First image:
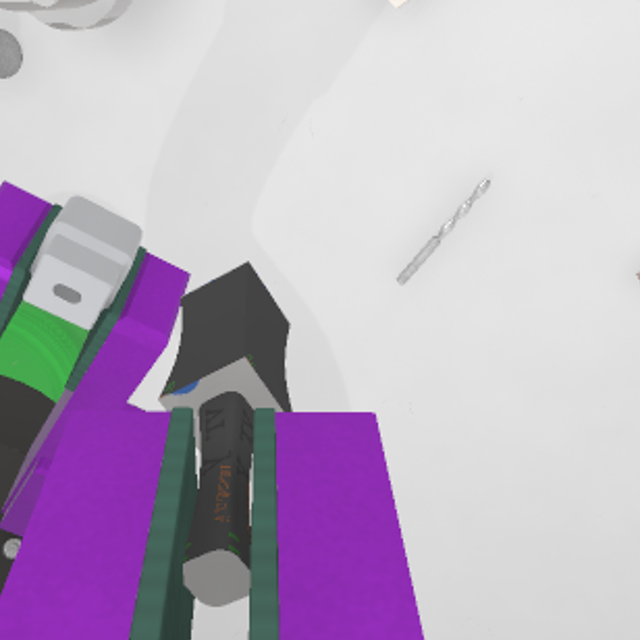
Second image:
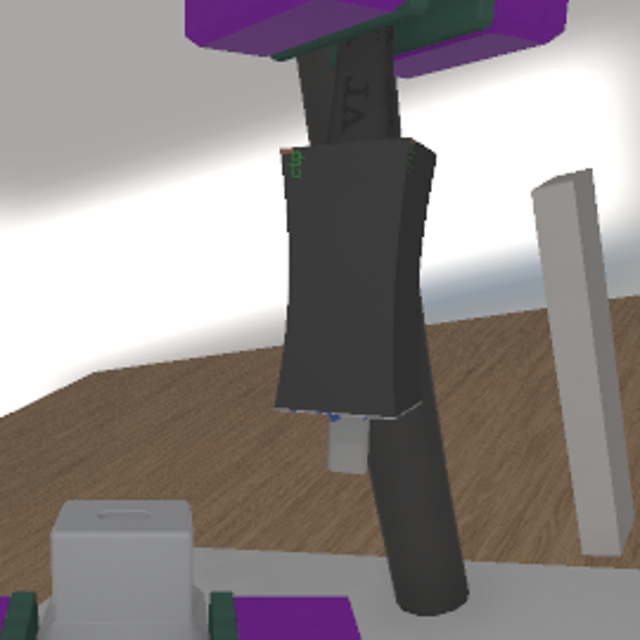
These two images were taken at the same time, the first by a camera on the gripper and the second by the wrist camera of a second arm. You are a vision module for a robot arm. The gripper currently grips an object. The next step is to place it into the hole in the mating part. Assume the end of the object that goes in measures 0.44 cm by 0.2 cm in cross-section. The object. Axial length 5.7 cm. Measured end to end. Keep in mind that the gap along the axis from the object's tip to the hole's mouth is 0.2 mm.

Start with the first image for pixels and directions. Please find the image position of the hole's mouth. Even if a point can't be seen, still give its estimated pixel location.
[67, 294]

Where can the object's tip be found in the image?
[237, 289]

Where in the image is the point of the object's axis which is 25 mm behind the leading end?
[231, 376]

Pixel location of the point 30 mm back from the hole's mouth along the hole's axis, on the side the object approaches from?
[8, 408]

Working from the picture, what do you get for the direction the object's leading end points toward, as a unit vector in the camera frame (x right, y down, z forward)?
[0.01, -0.46, 0.89]

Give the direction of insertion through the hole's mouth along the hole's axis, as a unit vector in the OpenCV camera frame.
[0.02, -0.48, 0.88]

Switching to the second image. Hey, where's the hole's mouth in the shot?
[124, 515]

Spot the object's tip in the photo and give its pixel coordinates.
[346, 470]

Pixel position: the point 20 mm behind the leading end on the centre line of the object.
[355, 285]

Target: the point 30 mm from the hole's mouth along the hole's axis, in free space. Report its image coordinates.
[119, 171]

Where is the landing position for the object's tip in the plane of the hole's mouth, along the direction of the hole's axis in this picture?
[346, 472]

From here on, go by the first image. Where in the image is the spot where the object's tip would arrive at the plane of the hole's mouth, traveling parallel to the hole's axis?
[237, 288]

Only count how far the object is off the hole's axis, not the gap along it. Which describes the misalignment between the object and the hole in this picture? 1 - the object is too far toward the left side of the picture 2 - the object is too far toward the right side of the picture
2

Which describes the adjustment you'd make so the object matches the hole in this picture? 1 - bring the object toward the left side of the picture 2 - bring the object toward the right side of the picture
1

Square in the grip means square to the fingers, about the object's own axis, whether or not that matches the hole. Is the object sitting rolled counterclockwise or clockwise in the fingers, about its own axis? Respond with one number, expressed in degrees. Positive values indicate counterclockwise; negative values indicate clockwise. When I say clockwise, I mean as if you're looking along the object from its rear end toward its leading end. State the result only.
30.6

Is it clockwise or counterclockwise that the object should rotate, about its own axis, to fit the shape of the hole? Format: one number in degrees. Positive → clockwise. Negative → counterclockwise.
-29.5

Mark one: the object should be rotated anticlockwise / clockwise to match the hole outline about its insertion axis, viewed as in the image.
anticlockwise

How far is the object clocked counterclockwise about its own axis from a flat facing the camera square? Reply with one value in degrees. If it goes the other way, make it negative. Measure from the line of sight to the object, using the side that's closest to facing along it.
34.7

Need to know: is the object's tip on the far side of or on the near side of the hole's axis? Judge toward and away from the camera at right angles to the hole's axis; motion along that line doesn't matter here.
near side
